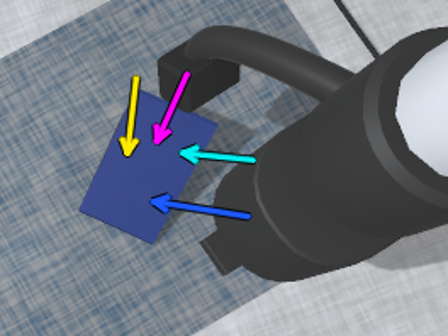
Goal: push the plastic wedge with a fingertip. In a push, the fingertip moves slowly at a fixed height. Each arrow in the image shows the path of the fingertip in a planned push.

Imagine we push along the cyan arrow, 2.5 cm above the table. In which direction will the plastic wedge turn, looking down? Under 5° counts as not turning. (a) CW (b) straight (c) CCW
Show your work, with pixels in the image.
The push goes from (253, 160) to (182, 153).
In the image, it goes mostly left.
The center of mass is at (149, 158). Projected to the push's height, it's at (154, 151).
The push's line passes through the center of mass.
Pushing left, through the center of mass, slides it with almost no turn.
Answer: b
